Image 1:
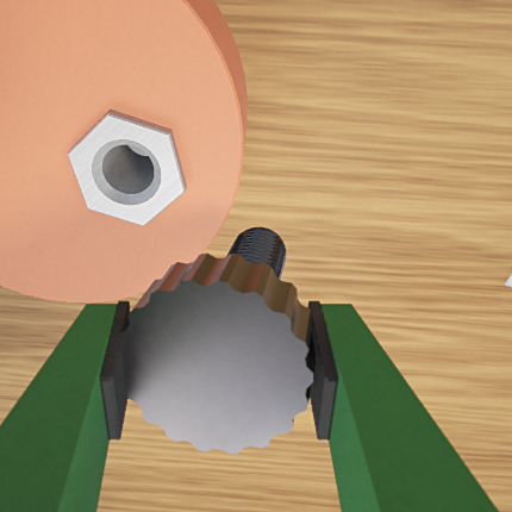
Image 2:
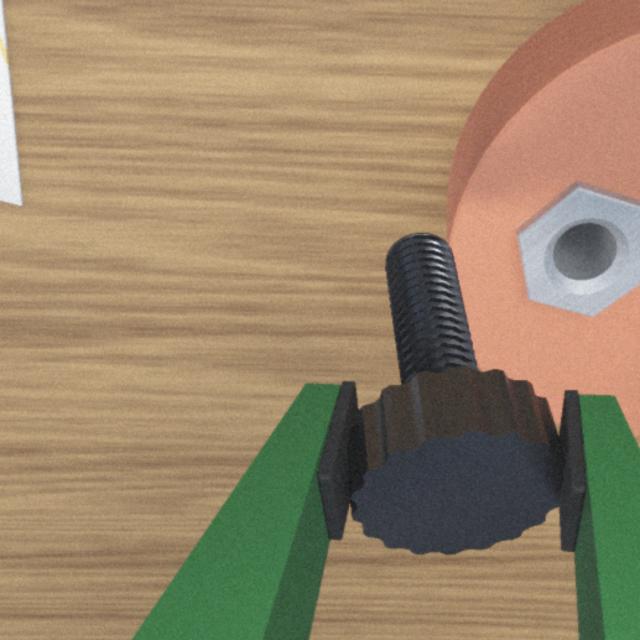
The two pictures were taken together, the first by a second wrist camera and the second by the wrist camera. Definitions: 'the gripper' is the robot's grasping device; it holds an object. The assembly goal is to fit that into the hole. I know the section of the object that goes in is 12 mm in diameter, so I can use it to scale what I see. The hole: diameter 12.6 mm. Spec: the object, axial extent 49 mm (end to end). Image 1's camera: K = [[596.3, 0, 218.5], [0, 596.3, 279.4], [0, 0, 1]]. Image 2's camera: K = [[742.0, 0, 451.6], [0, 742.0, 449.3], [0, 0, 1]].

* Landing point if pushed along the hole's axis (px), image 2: (421, 211)
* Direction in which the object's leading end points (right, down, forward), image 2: [-0.14, -0.79, 0.59]
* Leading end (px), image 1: (259, 251)
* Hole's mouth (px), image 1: (126, 173)
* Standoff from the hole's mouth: 0.018 m
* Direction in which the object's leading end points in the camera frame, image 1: [0.20, -0.39, 0.90]

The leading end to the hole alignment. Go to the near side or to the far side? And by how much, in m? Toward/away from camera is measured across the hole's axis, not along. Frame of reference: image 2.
Far side, 0.015 m

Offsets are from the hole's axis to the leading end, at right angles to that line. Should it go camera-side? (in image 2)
No.
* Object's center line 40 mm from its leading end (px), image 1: (223, 341)
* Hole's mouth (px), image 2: (586, 257)
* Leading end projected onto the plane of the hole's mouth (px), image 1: (260, 214)
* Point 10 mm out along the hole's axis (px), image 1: (117, 191)

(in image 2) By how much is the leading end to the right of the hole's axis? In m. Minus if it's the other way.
-0.030

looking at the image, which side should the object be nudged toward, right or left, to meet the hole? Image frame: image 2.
right
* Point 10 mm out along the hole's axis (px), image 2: (593, 285)
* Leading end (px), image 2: (419, 259)
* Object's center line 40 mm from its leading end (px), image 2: (451, 446)

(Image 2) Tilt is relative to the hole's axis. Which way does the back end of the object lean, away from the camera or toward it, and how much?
Away from the camera, 10.3 degrees.
